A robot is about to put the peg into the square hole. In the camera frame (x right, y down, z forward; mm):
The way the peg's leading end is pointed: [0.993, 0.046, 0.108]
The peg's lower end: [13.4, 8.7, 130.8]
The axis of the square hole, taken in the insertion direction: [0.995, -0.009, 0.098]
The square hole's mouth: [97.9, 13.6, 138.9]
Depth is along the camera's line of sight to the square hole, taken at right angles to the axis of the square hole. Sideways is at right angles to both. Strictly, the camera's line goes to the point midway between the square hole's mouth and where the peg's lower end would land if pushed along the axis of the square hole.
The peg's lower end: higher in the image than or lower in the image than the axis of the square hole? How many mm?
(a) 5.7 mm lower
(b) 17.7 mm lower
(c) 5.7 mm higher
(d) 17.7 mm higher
c

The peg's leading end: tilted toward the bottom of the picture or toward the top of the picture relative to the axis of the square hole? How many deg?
down, 3°

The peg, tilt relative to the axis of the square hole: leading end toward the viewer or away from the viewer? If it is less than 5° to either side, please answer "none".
none
